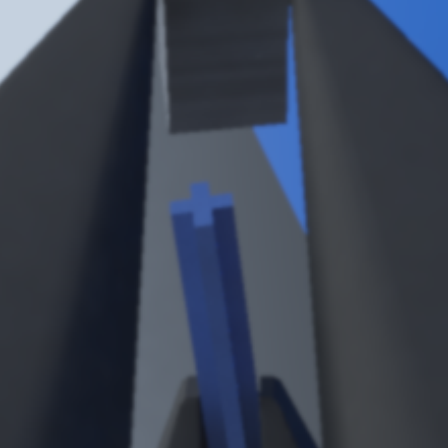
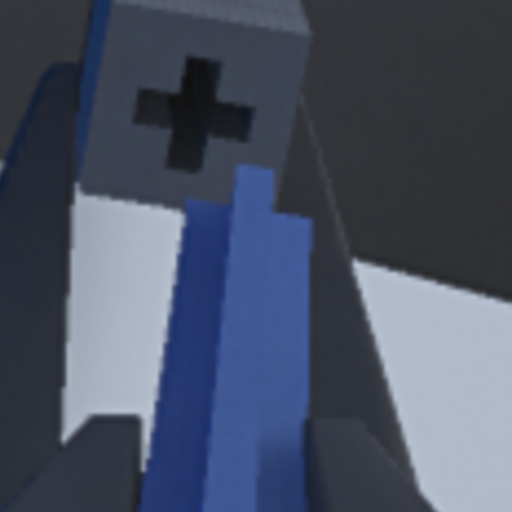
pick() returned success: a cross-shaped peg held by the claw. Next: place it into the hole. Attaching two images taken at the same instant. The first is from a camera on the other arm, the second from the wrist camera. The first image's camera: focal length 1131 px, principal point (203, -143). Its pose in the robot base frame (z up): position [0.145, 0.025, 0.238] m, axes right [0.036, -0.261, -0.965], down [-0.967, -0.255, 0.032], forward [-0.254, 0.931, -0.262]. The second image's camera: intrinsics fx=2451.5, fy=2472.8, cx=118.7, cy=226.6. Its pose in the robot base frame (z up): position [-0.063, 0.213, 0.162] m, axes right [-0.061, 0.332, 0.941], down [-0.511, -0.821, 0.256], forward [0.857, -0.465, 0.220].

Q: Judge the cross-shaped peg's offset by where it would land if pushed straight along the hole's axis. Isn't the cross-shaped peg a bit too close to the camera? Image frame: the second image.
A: No
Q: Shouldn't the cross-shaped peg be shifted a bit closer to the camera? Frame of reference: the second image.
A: Yes
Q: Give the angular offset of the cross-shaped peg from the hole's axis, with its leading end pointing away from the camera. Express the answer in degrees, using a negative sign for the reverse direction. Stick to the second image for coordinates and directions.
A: -1.2
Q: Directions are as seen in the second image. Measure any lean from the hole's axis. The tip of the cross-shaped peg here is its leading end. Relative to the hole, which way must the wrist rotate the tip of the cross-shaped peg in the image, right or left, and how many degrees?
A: Left, 5.8 degrees
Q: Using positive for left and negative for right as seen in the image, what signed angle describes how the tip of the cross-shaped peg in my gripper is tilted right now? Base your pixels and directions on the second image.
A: -5.8°
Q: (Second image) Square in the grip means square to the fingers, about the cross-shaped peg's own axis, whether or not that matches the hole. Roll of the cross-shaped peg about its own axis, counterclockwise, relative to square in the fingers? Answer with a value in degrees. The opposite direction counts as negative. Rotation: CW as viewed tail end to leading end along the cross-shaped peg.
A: -8.6
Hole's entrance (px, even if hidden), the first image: (221, 91)
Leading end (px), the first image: (201, 203)
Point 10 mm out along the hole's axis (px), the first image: (222, 156)
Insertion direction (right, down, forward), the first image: [-0.02, -0.89, -0.45]
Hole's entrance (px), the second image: (193, 115)
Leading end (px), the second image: (245, 225)
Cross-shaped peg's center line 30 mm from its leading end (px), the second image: (228, 434)
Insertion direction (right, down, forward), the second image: [-0.02, -0.32, 0.95]
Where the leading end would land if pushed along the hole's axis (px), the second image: (230, 154)
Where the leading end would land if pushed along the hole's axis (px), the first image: (198, 106)
